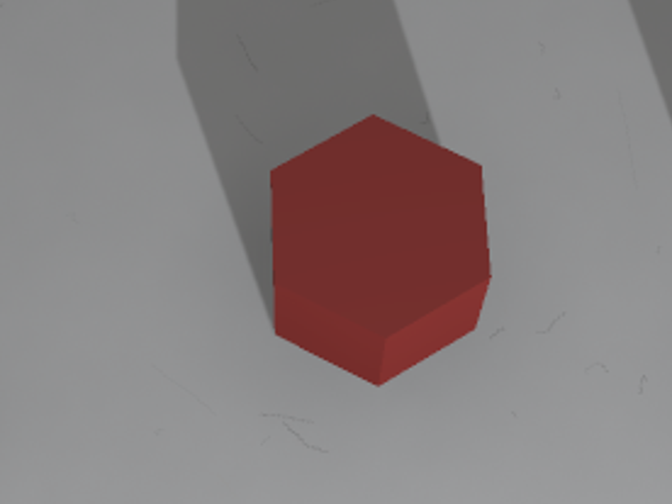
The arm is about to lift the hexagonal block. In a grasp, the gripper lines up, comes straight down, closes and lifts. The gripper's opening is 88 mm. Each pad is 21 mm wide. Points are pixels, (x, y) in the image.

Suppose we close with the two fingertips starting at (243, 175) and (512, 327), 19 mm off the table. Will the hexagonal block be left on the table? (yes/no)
no
